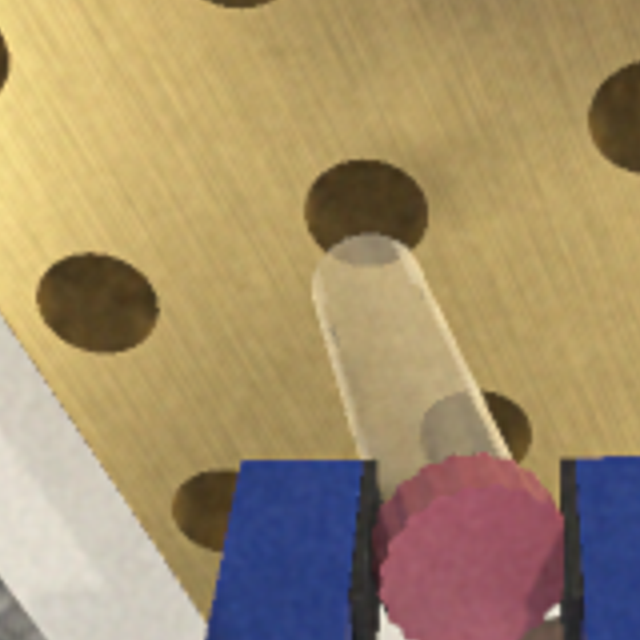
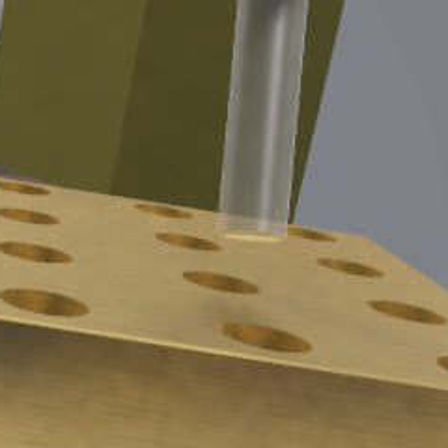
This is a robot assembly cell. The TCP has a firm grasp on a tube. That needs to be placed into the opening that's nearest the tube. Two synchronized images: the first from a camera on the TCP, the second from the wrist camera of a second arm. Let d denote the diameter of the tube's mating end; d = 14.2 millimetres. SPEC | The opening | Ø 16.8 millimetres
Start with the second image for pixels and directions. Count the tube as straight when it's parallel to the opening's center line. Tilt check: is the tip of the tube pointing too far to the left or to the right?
right
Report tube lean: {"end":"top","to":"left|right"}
{"end":"top","to":"left"}
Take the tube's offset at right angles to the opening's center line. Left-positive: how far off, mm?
-4.1 mm
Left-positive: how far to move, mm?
4.1 mm
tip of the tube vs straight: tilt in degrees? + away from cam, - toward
-14°
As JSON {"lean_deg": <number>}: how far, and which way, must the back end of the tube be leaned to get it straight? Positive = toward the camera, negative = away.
{"lean_deg": 14}
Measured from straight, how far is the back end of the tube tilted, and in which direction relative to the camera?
14°, away from the camera
